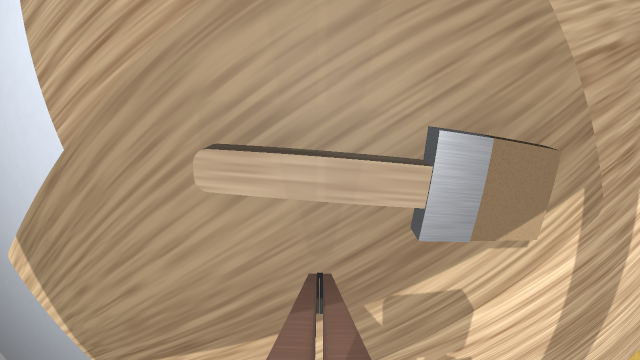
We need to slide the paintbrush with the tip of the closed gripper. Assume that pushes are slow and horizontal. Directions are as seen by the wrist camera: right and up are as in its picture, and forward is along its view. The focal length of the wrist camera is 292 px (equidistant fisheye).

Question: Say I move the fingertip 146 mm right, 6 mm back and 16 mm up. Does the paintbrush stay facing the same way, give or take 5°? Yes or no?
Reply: Yes

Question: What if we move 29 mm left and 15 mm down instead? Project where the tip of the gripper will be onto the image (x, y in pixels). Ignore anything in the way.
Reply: [260, 306]

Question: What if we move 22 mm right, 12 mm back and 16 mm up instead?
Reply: [373, 253]

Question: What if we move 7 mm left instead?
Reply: [304, 279]
